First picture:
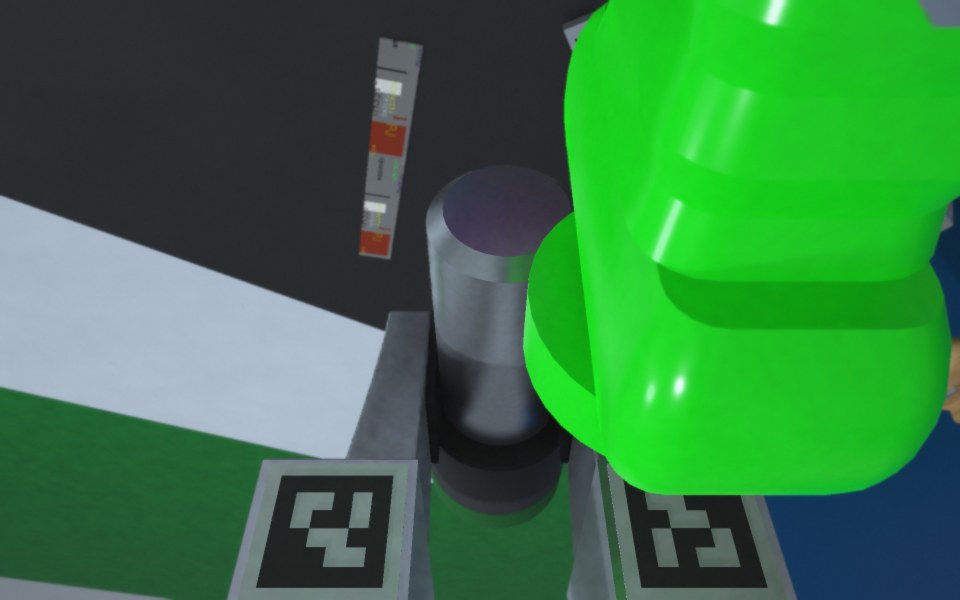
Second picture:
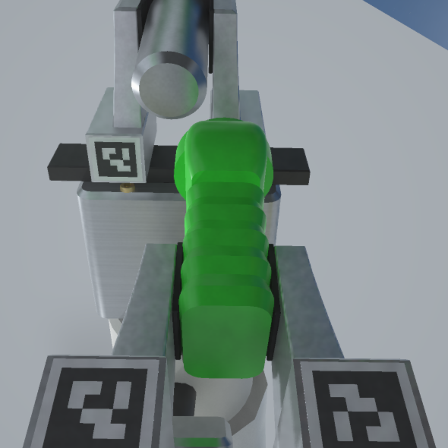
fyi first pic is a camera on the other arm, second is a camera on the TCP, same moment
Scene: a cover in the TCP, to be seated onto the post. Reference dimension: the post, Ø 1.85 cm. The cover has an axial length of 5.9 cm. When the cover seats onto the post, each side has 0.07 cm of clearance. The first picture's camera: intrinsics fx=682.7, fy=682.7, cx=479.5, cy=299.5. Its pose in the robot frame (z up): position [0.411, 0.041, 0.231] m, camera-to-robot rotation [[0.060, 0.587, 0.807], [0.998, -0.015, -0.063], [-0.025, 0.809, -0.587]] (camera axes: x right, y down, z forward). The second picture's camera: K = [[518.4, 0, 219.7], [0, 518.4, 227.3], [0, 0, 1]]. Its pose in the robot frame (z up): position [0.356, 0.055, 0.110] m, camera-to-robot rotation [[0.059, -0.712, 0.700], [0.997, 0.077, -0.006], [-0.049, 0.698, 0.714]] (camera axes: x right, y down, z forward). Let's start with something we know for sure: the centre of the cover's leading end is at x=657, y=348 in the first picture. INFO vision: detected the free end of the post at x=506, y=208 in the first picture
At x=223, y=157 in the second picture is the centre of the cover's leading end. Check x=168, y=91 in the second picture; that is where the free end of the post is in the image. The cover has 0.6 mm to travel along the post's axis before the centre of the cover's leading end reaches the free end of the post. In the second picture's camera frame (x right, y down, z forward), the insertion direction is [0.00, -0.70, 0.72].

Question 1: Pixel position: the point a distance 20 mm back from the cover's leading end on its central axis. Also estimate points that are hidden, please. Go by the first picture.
x=714, y=195
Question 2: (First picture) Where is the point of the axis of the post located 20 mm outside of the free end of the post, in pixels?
x=513, y=49
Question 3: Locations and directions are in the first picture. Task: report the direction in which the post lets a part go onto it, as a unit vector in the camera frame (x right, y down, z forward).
[0.00, 0.61, 0.79]
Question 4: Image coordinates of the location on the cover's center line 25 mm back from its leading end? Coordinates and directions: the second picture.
x=224, y=221
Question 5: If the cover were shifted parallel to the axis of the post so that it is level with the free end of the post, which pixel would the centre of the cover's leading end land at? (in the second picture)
x=223, y=156
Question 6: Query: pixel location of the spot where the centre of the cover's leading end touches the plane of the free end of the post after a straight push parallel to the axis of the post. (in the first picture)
x=656, y=351
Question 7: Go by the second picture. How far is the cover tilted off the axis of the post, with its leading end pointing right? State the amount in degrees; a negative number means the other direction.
0
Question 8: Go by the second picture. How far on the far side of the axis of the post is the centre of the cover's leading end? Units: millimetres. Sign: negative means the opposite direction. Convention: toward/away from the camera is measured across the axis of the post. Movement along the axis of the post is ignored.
19
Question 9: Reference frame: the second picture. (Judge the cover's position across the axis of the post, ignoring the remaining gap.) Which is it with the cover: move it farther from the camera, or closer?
Move it closer to the camera, 19 mm.
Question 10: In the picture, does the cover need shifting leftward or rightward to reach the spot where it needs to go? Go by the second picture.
It needs shifting leftward.
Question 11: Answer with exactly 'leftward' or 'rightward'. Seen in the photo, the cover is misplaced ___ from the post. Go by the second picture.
rightward
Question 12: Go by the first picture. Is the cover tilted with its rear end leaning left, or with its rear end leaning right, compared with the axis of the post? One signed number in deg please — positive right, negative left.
0
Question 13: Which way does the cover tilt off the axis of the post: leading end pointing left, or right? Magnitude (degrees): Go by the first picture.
0 degrees
